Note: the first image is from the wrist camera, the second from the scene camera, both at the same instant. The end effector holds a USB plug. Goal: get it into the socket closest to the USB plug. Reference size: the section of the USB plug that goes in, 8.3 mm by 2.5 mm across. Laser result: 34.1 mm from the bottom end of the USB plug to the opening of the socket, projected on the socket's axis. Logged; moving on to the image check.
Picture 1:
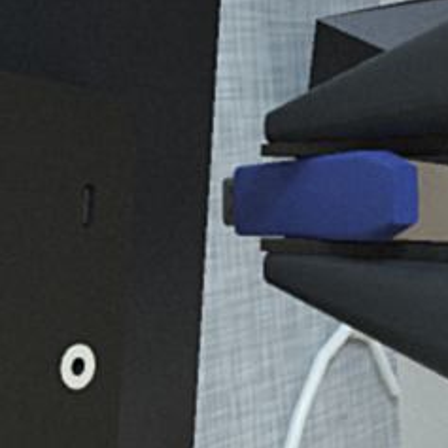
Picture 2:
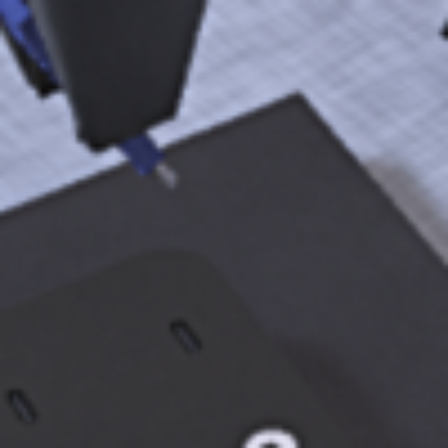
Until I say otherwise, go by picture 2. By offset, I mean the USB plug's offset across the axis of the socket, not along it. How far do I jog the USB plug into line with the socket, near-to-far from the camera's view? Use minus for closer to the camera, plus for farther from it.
-1.0 mm
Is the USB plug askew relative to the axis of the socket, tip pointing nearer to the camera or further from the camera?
Further
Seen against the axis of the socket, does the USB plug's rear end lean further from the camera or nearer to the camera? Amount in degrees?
Nearer, 10 deg
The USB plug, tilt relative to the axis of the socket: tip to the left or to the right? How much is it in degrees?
Right, 24 deg
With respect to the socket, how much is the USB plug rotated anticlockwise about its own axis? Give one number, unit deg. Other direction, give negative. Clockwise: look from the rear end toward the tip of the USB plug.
5
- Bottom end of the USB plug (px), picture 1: (228,201)
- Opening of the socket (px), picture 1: (88,205)
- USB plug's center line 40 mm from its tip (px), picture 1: (366,196)
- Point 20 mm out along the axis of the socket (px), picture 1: (165,207)
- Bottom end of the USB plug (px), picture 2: (161,173)
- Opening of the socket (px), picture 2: (186,336)
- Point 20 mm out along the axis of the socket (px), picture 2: (173,243)
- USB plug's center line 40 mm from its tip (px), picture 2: (39,37)
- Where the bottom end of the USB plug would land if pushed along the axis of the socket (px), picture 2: (183,332)
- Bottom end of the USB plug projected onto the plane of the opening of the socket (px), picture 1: (88,200)
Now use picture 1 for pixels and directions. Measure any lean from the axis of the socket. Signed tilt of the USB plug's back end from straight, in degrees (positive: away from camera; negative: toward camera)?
-26°
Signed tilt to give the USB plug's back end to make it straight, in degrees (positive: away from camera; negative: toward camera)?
+26°
